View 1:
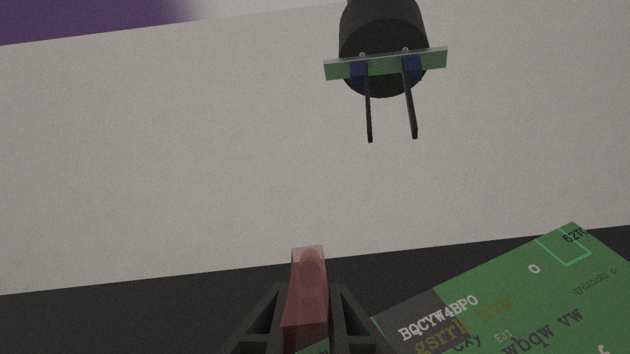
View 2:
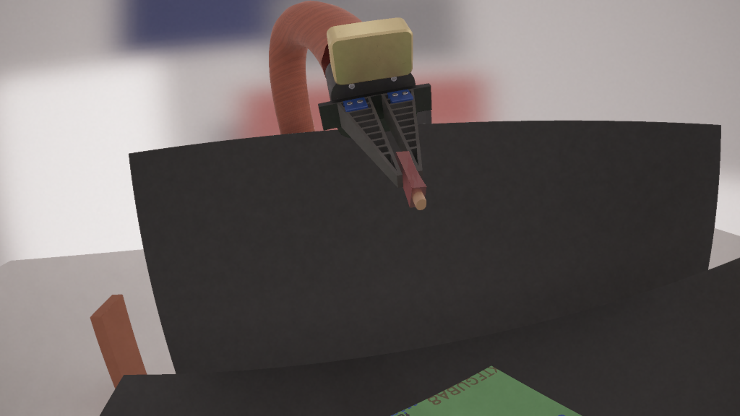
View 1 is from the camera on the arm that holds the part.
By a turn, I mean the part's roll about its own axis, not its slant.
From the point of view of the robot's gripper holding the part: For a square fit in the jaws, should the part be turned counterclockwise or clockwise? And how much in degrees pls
clockwise, 8 deg
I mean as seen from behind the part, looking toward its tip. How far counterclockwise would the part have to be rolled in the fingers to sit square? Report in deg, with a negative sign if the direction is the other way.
-8
